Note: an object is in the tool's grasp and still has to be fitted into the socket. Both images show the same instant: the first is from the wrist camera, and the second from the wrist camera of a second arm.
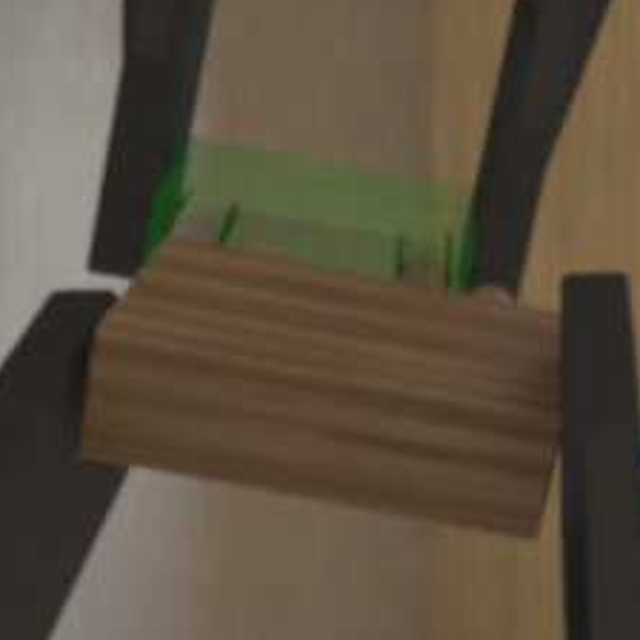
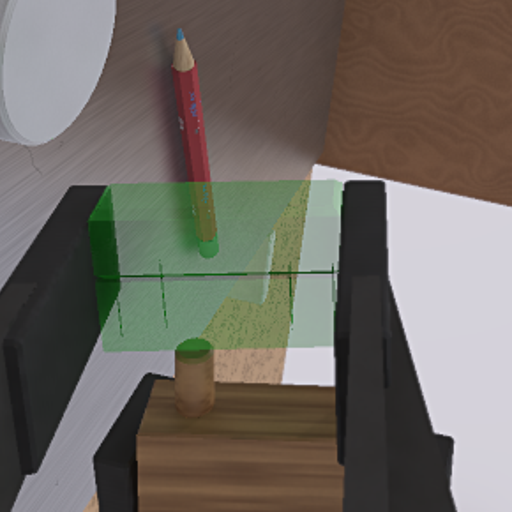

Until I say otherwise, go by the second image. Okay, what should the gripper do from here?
Tilt the object's rear end 4° right, pivoting on its leading end. Shift the object 7.6 mm left and 1.5 mm away from the camera. Then slide it straight in.
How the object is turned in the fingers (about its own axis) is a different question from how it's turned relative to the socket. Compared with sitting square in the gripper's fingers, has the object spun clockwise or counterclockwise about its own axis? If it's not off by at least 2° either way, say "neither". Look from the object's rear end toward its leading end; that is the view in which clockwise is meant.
clockwise
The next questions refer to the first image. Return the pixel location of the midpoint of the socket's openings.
(308, 263)
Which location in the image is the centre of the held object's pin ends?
(372, 287)
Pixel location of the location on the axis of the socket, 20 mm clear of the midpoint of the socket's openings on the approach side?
(287, 337)
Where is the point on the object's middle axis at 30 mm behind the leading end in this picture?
(329, 409)
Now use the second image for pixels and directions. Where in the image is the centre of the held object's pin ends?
(278, 351)
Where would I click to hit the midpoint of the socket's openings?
(229, 328)
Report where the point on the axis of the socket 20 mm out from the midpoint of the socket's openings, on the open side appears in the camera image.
(236, 430)
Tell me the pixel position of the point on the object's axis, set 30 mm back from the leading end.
(274, 499)
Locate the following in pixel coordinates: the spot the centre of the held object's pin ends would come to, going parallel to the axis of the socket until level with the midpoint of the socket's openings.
(277, 328)
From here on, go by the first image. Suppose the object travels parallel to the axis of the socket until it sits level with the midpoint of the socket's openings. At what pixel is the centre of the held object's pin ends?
(375, 272)
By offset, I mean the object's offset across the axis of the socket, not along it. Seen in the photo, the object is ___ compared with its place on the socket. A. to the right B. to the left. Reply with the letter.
A
